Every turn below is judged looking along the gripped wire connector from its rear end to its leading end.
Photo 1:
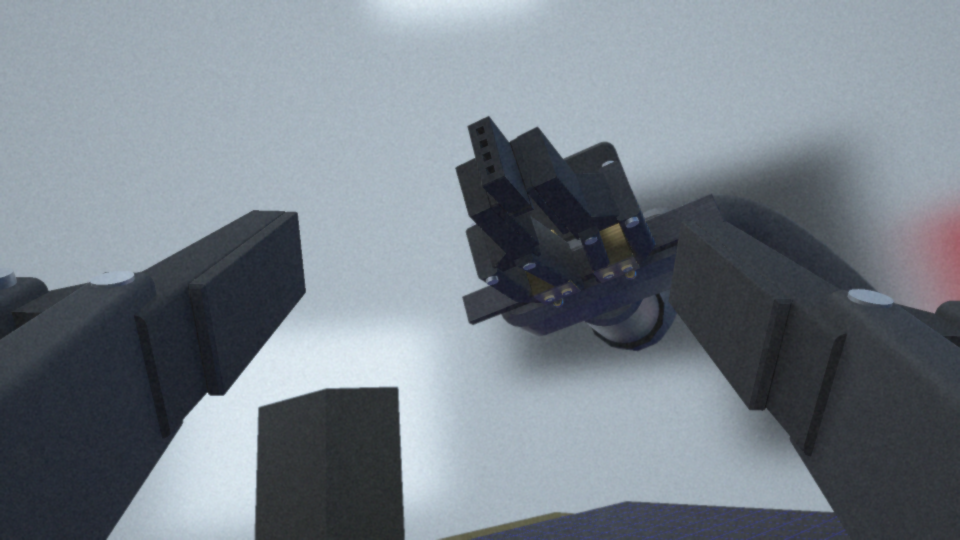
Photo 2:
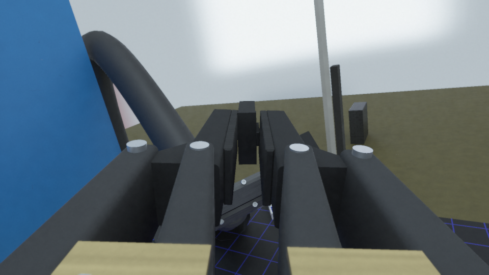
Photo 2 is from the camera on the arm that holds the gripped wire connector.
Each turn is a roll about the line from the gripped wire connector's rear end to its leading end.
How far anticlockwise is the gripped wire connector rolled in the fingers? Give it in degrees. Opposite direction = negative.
3
